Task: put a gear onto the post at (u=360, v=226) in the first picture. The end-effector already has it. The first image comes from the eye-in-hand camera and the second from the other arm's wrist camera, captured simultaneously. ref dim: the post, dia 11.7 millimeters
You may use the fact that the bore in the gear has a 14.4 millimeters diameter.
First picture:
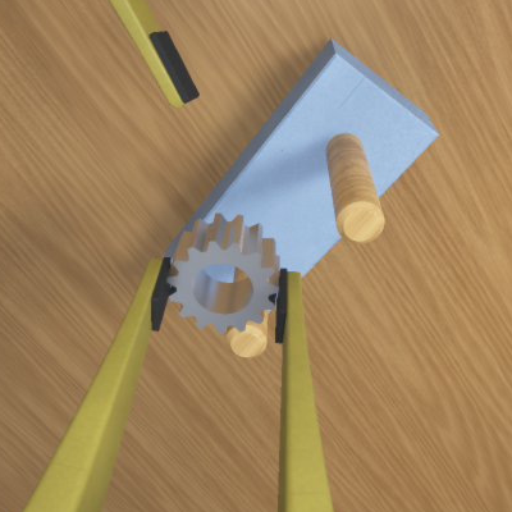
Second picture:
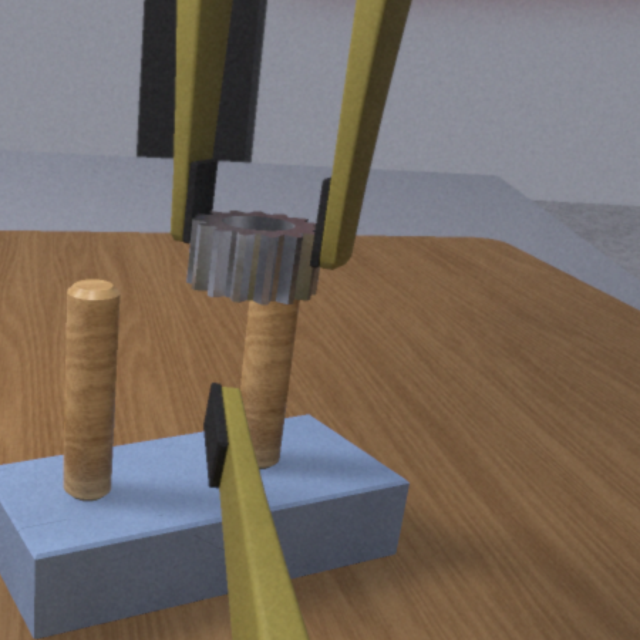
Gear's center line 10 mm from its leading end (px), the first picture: (223, 281)
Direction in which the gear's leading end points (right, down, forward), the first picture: [0.09, -0.54, 0.84]
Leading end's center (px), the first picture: (227, 259)
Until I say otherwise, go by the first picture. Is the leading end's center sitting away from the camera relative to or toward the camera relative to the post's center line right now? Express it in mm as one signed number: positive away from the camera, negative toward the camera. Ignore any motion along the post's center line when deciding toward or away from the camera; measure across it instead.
7
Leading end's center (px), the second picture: (250, 286)
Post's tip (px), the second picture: (93, 284)
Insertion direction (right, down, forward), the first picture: [0.09, -0.51, 0.85]
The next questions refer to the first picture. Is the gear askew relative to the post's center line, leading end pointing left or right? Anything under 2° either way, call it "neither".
neither
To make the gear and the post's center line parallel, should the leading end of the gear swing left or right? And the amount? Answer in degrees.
Left, 0.6°
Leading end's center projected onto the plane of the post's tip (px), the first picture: (228, 252)
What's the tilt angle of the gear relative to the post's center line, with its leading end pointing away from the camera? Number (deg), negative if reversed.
-1.6
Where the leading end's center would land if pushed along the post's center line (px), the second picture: (248, 302)
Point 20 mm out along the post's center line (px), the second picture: (97, 193)
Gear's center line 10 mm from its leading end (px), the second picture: (256, 238)
